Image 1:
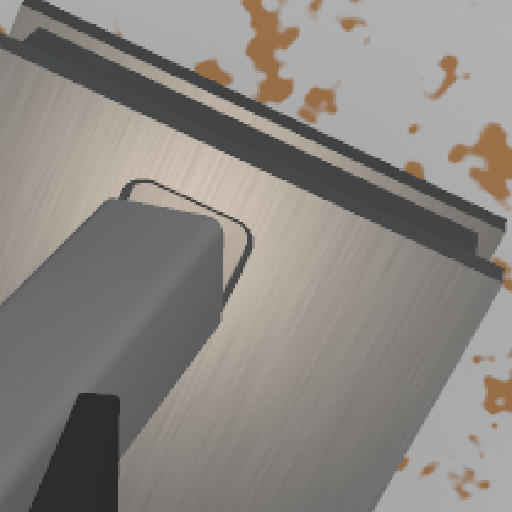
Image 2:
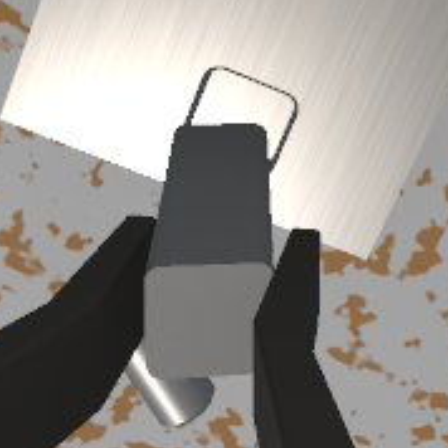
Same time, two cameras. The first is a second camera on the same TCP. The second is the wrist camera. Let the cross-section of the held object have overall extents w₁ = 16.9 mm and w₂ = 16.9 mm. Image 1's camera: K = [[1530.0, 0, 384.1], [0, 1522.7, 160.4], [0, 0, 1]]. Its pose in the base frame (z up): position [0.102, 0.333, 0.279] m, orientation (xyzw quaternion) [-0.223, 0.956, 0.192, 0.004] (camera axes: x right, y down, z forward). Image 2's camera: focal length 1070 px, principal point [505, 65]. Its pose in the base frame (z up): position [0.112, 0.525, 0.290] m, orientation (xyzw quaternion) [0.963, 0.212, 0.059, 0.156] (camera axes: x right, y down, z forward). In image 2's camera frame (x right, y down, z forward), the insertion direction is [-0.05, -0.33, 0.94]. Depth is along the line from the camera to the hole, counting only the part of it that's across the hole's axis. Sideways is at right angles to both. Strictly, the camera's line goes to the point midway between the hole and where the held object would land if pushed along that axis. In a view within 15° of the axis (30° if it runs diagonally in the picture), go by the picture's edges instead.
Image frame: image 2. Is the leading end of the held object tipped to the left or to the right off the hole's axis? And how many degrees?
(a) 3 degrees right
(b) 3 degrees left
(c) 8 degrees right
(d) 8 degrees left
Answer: d

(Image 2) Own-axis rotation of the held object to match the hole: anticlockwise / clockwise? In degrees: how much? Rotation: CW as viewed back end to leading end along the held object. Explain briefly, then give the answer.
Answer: Across its leading end, its midline runs from [173, 167] to [266, 165]
Matched to the hole, that would run from [176, 152] to [263, 180]
So it's rolled about 21° anticlockwise
Final answer: clockwise, 21 degrees

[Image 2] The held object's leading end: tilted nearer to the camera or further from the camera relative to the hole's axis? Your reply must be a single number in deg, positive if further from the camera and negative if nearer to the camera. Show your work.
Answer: Leading end at [220, 166]
50 mm back along its center line: [212, 289]
If it were straight, that would be at [150, 310]
The difference has a component of 39.9 px nearer to the camera
At about 6.05 px/mm, that's 39.9 / 6.05 = 6.6 mm
Its back end leans asin(6.6 / 50) = 8° that way, so its leading end points further from the camera
Final answer: 8

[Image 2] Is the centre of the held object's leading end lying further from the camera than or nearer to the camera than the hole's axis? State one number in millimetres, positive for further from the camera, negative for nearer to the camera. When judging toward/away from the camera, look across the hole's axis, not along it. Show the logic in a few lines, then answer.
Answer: Image 2: leading end at [220, 166], hole at [239, 122]
Image 1: leading end at [161, 264], hole at [169, 258]
Let g be the gap along the axis, d the offset away from image 2's camera, and s the offset to the right in image 2
s ≈ 0.6 mm
In image 2 it looks 8.8 mm out along the axis: 0.42 g + 0.91 d = 8.8
In image 1 it looks 1.1 mm out along the axis: 0.48 g - 0.88 d - 0.01 s = 1.1
Solving: g = 10.9 mm, d = 4.7 mm
Final answer: 4.7
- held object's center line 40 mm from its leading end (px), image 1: [13, 435]
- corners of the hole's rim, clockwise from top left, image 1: [134, 179], [252, 233], [203, 335], [88, 282]
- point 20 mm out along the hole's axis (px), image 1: [133, 325]
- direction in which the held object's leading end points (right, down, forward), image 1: [0.27, -0.40, 0.87]
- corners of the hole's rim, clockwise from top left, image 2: [212, 66], [297, 101], [265, 176], [180, 143]
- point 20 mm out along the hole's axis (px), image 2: [218, 164]
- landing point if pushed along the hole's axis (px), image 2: [232, 143]
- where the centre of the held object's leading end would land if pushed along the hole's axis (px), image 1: [180, 229]
